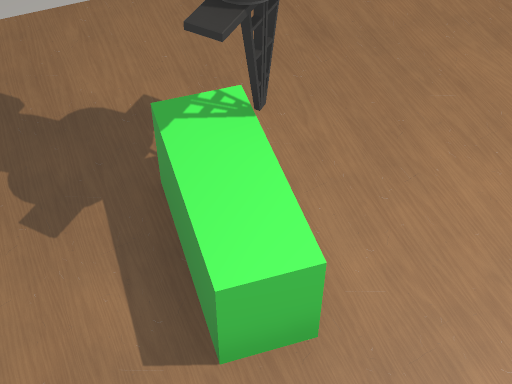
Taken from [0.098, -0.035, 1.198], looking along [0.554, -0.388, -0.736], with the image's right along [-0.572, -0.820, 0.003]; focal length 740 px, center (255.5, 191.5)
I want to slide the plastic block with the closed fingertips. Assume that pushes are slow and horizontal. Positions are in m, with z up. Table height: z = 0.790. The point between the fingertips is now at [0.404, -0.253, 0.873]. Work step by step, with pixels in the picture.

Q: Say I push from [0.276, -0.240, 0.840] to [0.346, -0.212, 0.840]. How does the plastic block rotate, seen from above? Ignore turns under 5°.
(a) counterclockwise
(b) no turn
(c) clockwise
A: Center of mass: [231, 215]
Path: [365, 272] to [259, 219]
The line of the push goes through the center of mass.
The fingertip meets that side 51° from head-on, so it slides along it, and the force ends up left of the center of mass.
That turns it clockwise.
Answer: c
